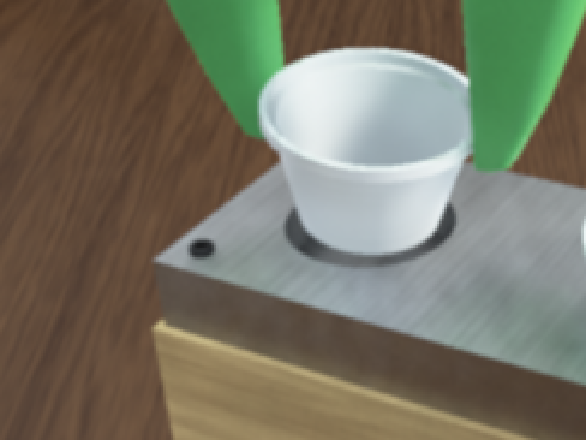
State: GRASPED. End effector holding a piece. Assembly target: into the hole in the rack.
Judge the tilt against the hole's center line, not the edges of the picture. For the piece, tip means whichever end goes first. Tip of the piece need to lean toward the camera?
Yes
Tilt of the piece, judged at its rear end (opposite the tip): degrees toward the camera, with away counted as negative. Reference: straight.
6°
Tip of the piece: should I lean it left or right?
Right.
